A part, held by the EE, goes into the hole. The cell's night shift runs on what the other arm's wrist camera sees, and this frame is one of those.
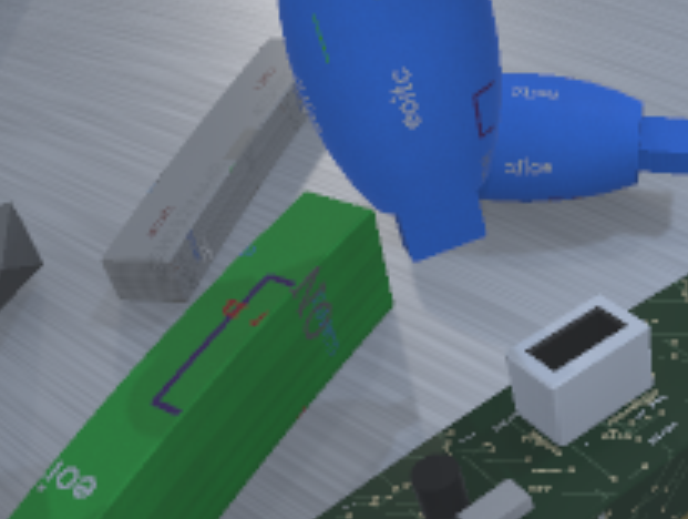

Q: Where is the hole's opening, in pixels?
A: (576, 337)

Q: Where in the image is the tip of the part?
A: (445, 242)

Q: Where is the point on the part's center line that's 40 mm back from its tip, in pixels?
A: (389, 26)

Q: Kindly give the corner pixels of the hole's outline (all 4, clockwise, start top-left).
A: (529, 350), (597, 308), (623, 325), (554, 368)

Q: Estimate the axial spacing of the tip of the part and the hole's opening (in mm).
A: 3 mm

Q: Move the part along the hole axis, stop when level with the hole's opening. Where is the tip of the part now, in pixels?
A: (448, 255)

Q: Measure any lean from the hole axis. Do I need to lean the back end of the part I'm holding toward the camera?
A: Yes.

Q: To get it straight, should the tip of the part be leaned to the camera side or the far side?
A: Lean it 3° to the far side.

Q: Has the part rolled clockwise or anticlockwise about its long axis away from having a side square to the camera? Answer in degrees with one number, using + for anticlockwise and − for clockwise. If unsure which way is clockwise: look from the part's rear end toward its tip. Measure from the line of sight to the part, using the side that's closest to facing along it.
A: 10

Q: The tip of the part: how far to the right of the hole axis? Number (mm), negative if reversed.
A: -17

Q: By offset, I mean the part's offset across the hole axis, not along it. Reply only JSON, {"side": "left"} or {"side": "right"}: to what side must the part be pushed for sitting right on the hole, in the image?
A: {"side": "right"}

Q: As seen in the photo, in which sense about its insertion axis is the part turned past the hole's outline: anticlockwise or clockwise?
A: clockwise

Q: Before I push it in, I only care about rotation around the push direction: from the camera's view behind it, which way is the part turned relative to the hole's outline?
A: Clockwise

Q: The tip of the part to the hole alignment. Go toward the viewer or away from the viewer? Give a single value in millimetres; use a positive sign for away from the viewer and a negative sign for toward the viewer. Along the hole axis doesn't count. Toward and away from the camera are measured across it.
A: -28

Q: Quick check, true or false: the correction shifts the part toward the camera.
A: True
